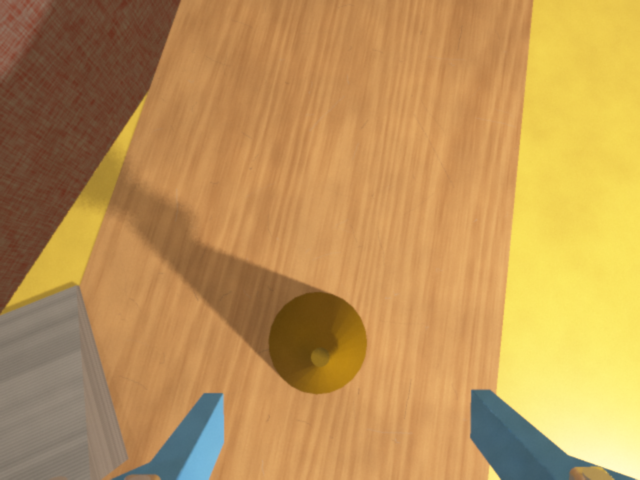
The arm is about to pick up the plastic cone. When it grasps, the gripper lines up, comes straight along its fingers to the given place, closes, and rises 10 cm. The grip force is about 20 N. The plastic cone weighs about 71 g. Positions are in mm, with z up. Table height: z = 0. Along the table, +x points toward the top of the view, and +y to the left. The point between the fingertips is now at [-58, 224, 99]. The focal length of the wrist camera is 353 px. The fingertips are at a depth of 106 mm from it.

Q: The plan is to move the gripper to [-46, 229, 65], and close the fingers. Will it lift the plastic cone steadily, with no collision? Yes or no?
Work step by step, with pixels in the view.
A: Open fingertips: [233, 363] and [417, 360]
Their height above the table: 65 mm
Way in: clear.
The fingers overlap it by 16 mm from their tips.
Width at the pads: 16 mm
Once gripped, the pads press on it about 20° from head-on.
Weight: about 71 g
Center of mass: [318, 344]
The pads can hold that.
Answer: Yes
